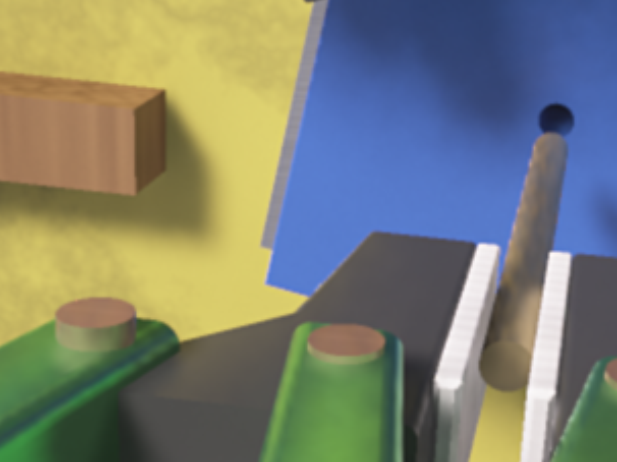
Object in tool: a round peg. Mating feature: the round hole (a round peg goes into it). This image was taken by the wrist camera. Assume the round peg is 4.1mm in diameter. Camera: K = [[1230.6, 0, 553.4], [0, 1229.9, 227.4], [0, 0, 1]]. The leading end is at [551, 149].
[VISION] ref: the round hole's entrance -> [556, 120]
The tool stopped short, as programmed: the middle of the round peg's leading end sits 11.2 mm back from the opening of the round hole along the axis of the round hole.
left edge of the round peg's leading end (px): [533, 149]
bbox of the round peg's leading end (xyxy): [534, 132, 568, 166]
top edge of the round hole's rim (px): [556, 103]
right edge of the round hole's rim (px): [574, 121]
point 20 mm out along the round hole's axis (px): [546, 165]
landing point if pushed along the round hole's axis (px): [556, 126]

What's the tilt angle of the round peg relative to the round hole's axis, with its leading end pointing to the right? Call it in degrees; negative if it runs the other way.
0
